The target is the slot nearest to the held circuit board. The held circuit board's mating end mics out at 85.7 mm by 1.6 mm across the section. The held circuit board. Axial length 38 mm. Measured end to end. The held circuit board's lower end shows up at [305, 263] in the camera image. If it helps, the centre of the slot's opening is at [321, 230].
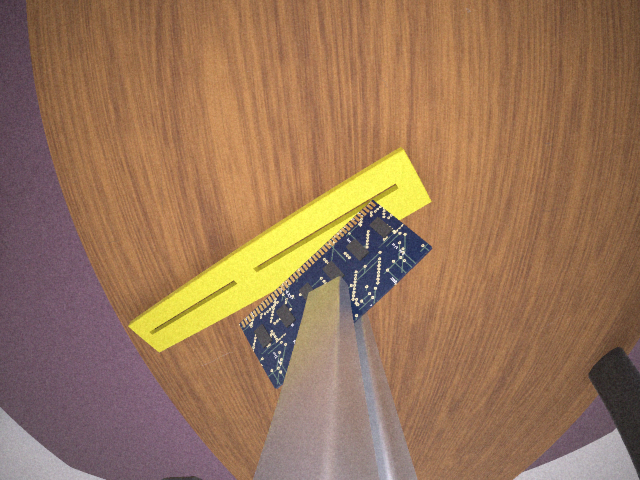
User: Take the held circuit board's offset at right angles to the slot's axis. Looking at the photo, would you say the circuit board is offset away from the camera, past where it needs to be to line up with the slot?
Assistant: Yes
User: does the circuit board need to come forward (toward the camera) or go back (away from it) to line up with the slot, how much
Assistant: forward, 6.1 mm
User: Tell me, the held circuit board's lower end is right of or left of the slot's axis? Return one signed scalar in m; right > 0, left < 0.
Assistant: -0.0077
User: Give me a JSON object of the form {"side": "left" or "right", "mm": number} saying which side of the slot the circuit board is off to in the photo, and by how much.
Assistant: {"side": "left", "mm": 7.7}
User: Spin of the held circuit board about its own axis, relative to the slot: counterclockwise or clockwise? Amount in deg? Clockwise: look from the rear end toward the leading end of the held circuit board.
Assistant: 0 deg
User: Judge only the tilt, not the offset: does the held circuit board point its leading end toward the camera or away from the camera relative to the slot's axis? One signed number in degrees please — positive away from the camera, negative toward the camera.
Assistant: -11
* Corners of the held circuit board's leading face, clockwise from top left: [241, 320], [369, 202], [370, 204], [243, 321]
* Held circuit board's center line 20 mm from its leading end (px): [328, 292]
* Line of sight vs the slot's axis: 29 deg
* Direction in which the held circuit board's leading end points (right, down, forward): [-0.53, -0.56, 0.64]
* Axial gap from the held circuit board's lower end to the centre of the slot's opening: 0.0200 m
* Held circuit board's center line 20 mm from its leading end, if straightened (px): [303, 291]
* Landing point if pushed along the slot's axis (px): [305, 241]
